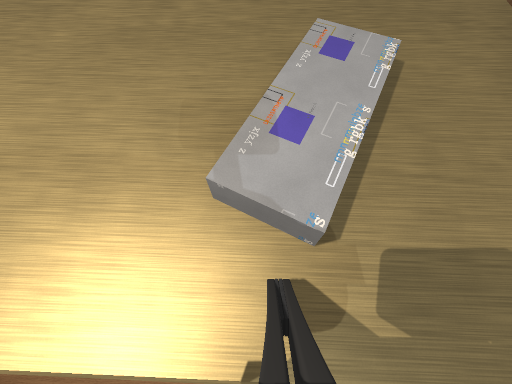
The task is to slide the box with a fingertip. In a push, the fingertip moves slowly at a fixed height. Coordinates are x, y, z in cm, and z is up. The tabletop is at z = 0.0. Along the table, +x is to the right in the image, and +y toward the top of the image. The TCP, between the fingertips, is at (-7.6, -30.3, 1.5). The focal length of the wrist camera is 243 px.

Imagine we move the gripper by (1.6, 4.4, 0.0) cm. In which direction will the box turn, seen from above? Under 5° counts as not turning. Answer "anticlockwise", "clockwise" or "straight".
straight

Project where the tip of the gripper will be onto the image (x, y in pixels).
(302, 205)
